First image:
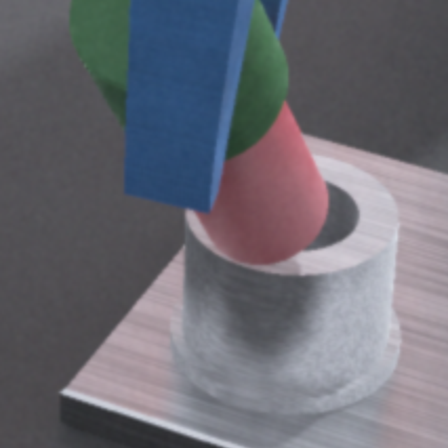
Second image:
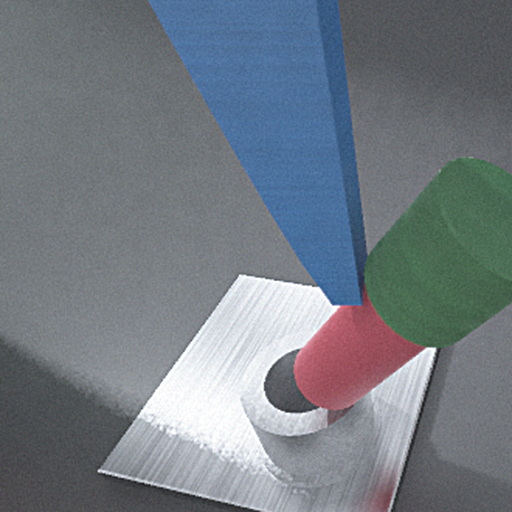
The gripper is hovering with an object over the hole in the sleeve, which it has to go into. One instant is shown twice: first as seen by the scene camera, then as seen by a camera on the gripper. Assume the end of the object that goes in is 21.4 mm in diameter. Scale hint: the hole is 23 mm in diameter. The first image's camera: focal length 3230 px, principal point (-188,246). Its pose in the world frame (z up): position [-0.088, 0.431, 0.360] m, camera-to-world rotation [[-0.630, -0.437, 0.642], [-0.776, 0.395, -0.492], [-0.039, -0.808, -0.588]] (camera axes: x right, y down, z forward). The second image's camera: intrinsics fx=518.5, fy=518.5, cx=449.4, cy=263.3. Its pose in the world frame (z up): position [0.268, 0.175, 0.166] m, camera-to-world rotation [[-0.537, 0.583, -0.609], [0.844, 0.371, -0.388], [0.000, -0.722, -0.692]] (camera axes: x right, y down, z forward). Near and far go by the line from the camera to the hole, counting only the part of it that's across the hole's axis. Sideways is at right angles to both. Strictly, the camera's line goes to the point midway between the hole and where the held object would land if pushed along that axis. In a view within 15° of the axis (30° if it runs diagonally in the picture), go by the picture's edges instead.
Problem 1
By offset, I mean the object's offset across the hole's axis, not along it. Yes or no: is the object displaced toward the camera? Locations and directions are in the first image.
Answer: Yes
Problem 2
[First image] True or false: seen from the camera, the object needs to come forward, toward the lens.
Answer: False
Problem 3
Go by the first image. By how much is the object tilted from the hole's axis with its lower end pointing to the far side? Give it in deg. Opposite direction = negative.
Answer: 32
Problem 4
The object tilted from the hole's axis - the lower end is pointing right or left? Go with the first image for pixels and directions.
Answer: right
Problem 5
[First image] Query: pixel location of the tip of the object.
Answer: (264,206)
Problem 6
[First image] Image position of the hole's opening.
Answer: (291,212)
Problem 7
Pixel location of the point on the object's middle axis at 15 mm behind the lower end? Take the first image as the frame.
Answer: (246,171)
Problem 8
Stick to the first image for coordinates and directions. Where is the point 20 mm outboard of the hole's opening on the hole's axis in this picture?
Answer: (297,115)
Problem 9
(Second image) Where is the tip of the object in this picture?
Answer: (331,372)
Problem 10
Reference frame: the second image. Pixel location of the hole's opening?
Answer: (304,378)
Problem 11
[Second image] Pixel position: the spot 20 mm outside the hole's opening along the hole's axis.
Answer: (289,335)
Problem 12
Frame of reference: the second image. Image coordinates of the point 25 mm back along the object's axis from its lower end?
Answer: (372,334)
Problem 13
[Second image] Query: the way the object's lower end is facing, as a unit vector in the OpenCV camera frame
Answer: [-0.55, 0.51, 0.66]
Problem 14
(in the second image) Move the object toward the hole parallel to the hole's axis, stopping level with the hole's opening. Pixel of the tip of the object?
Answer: (335,386)
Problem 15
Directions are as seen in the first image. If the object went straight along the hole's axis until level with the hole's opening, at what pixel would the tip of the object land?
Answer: (262,241)
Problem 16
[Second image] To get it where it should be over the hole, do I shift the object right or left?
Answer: left
